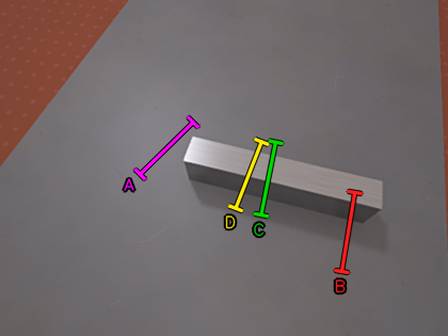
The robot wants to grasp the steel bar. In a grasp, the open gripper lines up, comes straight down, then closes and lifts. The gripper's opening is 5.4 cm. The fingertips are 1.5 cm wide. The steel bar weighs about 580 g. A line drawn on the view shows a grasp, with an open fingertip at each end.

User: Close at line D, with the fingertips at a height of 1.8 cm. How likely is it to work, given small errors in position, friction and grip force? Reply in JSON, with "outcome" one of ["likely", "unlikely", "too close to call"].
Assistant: {"outcome": "likely"}
